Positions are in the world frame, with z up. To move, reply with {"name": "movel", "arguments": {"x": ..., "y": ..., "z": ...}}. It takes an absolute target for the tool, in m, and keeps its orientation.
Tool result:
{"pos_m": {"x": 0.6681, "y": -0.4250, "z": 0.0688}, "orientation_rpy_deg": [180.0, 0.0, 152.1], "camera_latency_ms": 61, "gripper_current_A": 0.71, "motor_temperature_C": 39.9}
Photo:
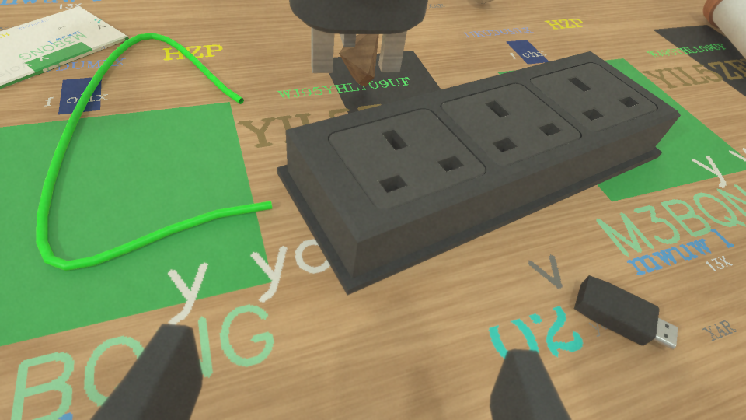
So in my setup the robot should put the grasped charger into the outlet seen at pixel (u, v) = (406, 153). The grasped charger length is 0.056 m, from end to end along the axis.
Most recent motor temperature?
39.9 C
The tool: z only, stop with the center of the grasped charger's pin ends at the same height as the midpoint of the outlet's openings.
{"name": "movel", "arguments": {"x": 0.6681, "y": -0.4250, "z": 0.0532}}
